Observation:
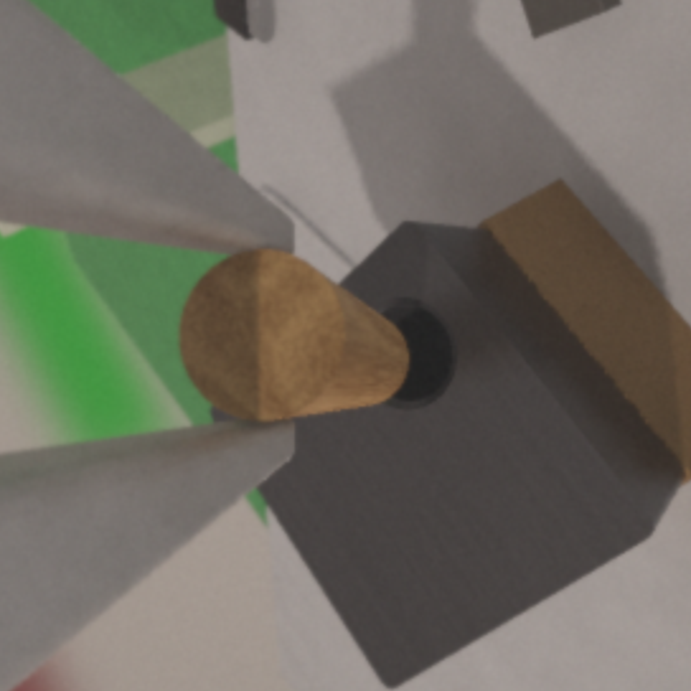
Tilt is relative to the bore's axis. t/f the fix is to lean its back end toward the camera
false
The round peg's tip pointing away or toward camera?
away
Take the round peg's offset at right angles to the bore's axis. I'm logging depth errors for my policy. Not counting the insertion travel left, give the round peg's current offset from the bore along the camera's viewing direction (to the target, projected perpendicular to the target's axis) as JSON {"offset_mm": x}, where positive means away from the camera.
{"offset_mm": 1.9}
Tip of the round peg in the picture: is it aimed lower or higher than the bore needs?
lower
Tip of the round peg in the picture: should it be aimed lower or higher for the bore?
higher
